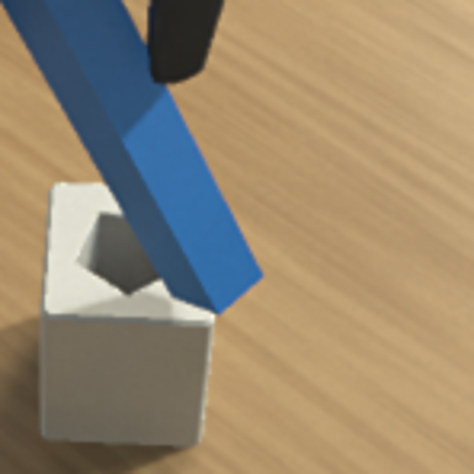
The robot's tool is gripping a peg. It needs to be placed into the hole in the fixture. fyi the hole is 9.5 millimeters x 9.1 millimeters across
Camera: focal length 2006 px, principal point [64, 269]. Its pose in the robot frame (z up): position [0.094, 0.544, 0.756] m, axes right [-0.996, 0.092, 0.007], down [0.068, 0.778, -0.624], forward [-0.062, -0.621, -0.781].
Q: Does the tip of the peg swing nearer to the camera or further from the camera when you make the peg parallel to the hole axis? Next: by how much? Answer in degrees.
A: Nearer, 3°
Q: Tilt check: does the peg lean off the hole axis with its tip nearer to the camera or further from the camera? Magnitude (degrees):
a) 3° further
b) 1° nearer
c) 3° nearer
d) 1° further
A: a
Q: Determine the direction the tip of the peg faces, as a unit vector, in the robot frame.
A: [-0.37, 0.02, -0.93]
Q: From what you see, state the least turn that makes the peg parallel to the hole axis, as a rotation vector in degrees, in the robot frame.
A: [-1, -22, 0]
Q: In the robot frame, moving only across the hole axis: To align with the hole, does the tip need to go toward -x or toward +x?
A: +x
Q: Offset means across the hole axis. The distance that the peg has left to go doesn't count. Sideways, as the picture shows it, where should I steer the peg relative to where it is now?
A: Further left
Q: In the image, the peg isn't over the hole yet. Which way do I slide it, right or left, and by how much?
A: Left, 7.6 mm
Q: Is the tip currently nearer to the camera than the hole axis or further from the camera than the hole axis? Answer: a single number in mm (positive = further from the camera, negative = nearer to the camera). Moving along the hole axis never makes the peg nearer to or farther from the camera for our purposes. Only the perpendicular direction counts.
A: -5.4
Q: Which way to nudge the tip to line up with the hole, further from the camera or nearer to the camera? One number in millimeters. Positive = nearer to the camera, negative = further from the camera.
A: -5.4
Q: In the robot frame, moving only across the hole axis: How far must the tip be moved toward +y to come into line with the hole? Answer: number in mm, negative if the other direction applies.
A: -6.7
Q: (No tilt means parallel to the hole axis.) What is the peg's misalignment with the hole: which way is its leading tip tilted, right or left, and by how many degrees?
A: Right, 22 degrees
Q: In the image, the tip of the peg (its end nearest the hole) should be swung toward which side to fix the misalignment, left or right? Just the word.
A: left
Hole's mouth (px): [130, 250]
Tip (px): [216, 274]
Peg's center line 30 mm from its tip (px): [89, 39]
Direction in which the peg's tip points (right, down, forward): [0.37, 0.57, 0.73]
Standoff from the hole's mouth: 4.2 mm
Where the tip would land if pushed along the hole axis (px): [213, 305]
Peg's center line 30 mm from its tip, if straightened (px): [244, 16]
